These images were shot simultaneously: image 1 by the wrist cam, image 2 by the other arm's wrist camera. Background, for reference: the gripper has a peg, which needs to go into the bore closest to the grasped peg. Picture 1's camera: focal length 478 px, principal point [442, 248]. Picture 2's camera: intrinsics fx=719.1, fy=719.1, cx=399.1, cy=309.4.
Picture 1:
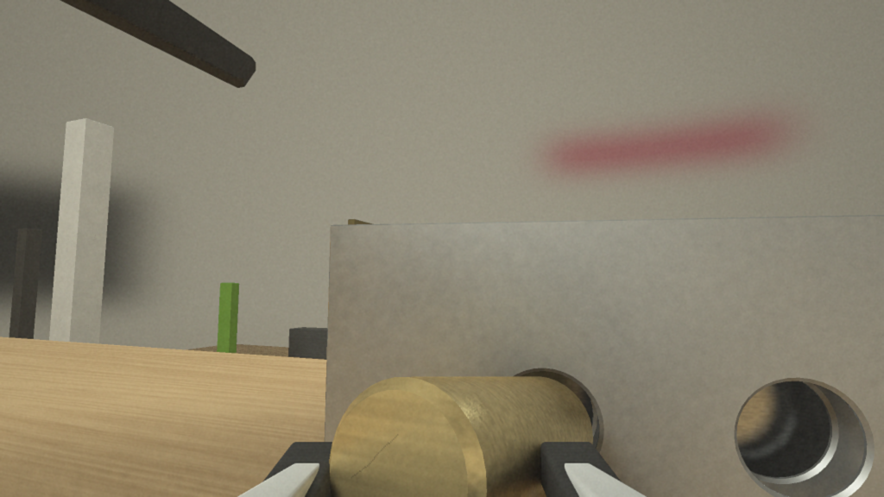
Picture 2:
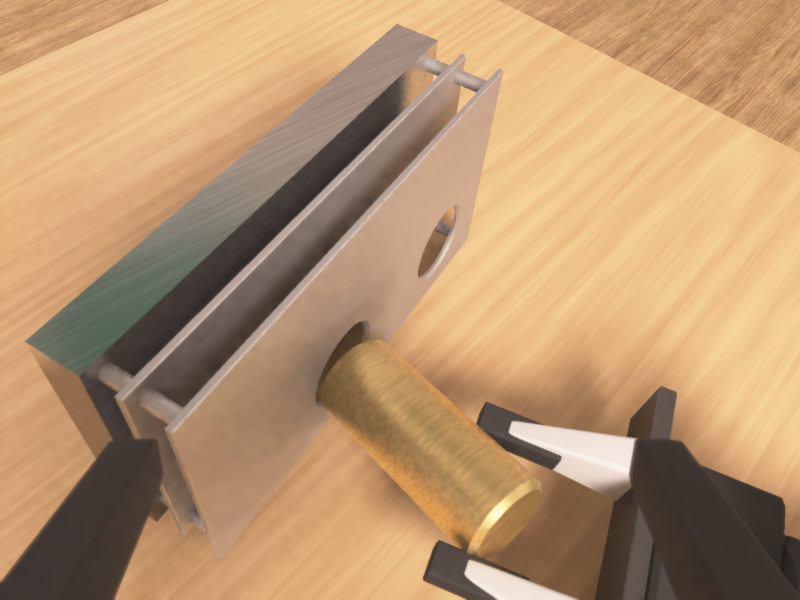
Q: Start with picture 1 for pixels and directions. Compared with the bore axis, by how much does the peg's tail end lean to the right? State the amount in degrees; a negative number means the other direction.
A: -18
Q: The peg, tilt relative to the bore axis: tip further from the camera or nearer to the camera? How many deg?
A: 10° further
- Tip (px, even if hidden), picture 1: [540, 430]
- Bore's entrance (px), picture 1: [544, 425]
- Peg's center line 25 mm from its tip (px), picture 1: [508, 440]
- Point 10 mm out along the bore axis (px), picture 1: [545, 435]
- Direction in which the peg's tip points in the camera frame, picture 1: [0.49, 0.23, 0.84]
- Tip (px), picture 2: [353, 372]
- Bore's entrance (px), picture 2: [343, 363]
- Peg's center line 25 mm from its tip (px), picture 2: [401, 419]
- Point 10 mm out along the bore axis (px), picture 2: [368, 377]
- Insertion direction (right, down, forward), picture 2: [-0.85, -0.45, 0.26]
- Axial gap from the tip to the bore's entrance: 4.6 mm
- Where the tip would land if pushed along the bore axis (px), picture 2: [341, 366]
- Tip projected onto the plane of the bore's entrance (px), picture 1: [540, 426]
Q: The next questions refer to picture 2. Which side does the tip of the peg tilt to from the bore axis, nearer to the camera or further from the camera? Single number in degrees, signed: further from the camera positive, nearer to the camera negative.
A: 17
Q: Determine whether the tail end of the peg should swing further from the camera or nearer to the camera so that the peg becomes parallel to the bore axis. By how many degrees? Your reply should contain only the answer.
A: 17° further
